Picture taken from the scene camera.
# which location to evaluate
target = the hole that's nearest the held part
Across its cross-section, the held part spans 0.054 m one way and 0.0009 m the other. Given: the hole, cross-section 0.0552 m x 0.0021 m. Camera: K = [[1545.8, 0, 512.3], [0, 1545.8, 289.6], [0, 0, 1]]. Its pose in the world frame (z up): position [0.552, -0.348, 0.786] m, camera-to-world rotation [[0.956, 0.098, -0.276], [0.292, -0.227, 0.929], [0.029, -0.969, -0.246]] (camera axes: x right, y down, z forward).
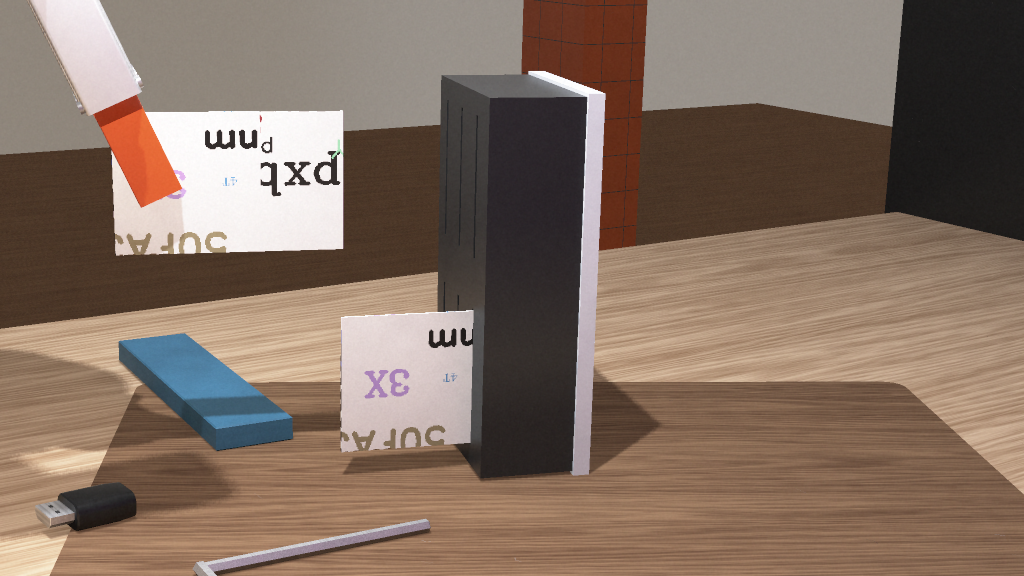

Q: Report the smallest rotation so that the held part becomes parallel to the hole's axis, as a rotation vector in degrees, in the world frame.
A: [0, 0, 3]

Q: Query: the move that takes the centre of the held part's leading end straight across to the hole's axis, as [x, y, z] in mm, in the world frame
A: [-0.1, 0.1, 0.1]
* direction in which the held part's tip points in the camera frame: [0.97, -0.03, 0.23]
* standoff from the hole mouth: 47 mm
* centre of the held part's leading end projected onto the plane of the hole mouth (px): x=460, y=177
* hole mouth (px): x=460, y=177
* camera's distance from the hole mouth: 61.0 cm
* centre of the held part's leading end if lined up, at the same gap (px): x=343, y=180

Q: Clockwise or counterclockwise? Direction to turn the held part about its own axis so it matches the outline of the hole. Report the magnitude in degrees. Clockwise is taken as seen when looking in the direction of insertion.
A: 1.6° counterclockwise

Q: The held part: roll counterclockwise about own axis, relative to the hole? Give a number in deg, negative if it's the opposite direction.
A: -1.6
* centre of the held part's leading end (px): x=343, y=180
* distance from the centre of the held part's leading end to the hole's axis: 0 mm
